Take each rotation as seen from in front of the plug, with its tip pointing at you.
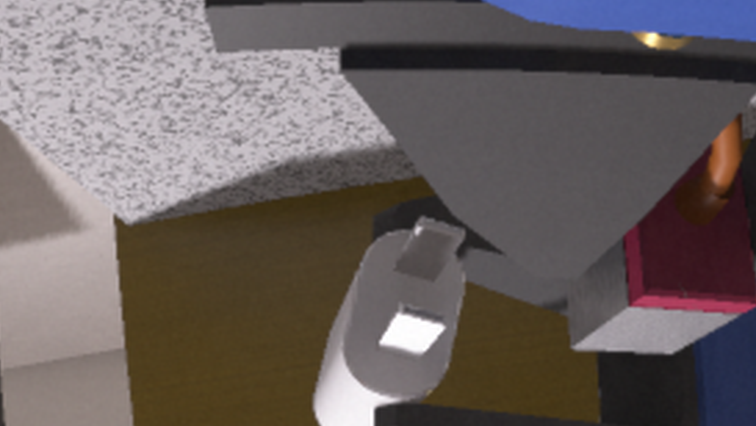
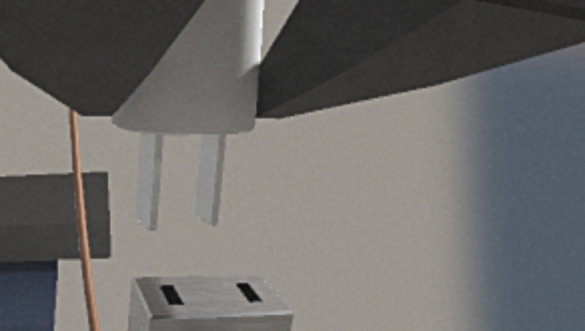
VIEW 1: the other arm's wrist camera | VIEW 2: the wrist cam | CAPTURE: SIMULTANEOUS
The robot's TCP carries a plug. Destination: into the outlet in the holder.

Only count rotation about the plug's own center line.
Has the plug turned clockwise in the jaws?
yes
